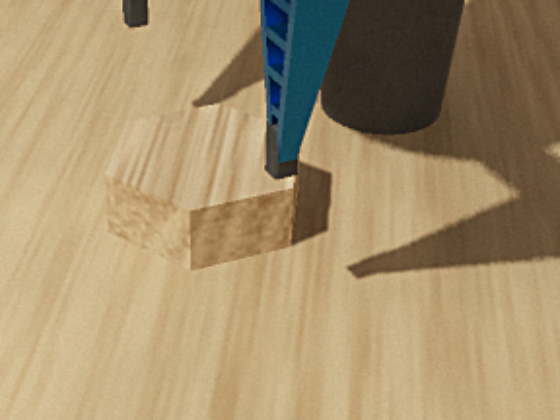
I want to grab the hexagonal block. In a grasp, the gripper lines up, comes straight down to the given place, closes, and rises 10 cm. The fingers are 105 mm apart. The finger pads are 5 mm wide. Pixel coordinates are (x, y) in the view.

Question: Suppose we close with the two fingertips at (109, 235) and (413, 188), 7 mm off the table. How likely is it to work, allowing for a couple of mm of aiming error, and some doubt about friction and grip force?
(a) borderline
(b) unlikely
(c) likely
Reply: a
